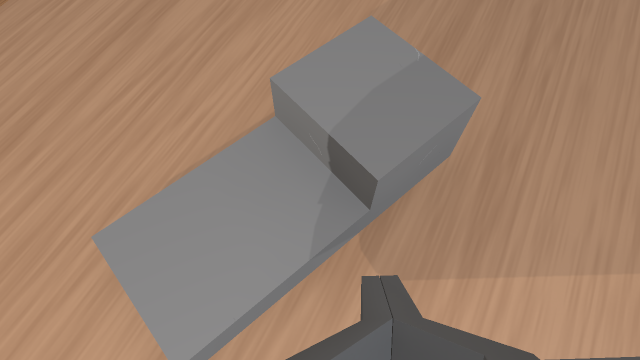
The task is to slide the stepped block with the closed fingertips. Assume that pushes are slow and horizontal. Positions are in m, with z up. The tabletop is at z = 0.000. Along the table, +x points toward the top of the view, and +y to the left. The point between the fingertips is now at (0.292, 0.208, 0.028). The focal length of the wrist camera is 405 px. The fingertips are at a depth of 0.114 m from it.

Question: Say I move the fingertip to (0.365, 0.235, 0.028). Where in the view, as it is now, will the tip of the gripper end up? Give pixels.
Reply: (290, 105)

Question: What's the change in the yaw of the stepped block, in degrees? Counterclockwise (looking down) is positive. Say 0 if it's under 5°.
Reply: 0

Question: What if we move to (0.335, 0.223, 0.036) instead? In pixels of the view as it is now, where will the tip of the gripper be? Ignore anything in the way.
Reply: (324, 163)
